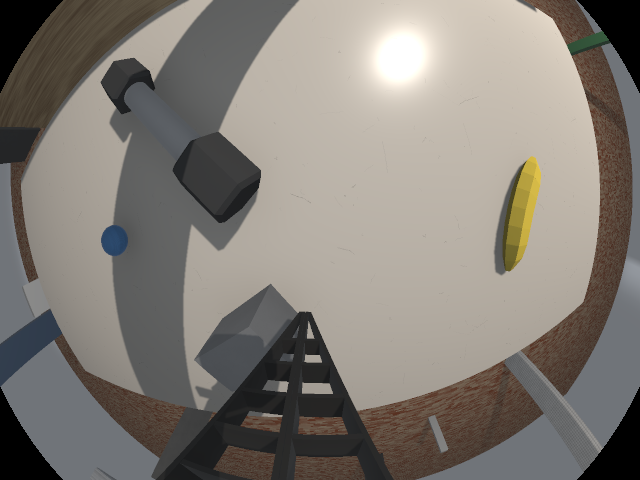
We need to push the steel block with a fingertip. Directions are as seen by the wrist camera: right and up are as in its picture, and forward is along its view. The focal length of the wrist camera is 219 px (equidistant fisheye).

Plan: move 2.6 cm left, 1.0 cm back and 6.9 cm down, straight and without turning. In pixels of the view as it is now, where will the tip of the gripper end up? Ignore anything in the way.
[268, 409]

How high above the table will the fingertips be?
7.1 cm

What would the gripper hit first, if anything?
The steel block
